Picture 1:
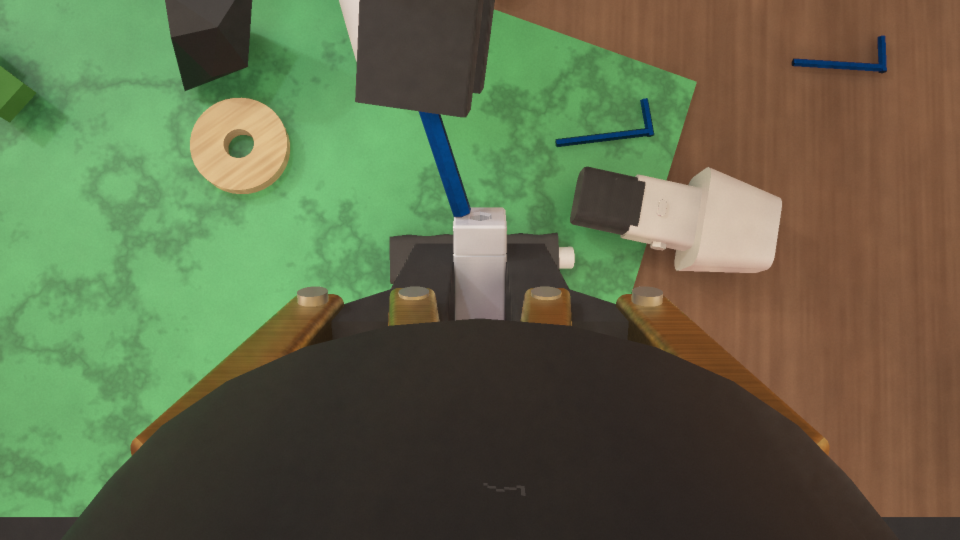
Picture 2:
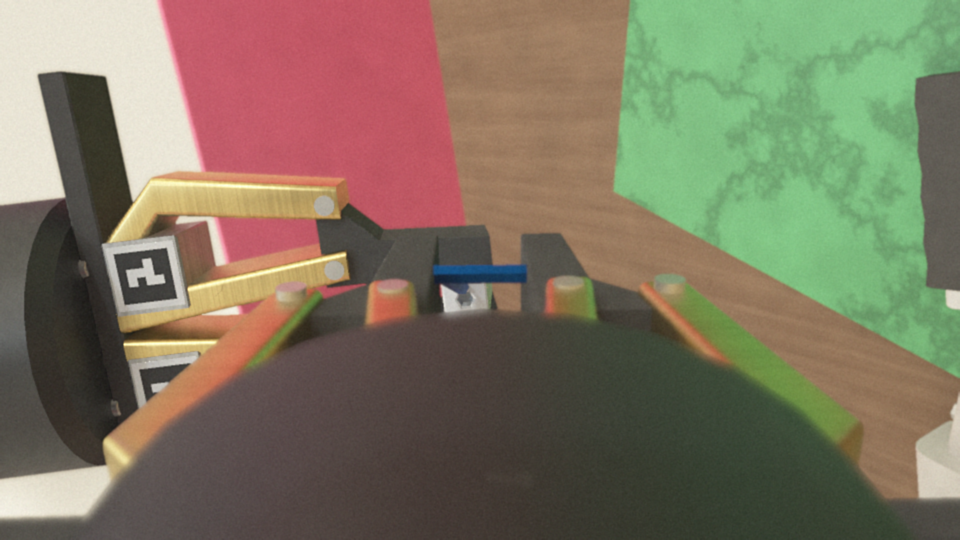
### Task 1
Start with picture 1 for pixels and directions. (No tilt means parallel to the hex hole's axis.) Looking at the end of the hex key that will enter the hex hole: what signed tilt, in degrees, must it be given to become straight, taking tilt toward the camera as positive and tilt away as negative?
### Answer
-2°
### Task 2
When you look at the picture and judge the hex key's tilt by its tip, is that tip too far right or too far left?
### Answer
The tip is too far right.
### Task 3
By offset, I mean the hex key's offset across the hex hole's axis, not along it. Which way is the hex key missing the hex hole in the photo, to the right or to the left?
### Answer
It's missing it to the left.
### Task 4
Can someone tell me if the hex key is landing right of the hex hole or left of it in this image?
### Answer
It's landing left of it.
